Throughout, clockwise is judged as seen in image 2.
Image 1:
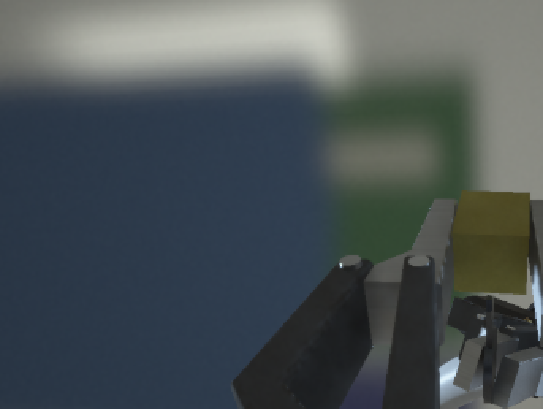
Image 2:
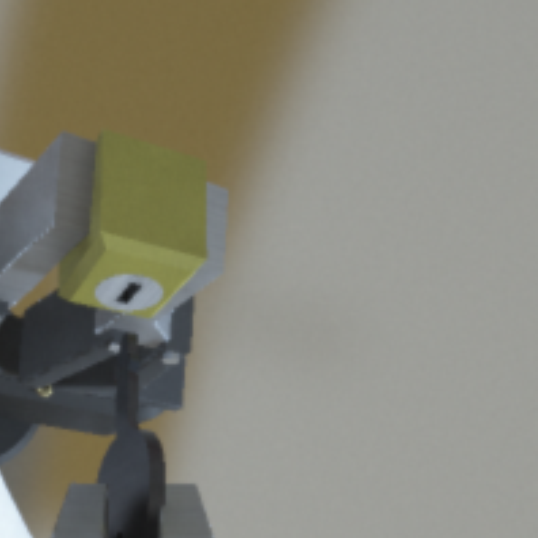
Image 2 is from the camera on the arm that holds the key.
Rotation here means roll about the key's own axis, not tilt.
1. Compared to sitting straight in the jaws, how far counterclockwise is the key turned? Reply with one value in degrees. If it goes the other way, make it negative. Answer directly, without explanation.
-24
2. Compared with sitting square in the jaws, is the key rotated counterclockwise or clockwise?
clockwise
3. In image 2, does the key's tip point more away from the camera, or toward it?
away
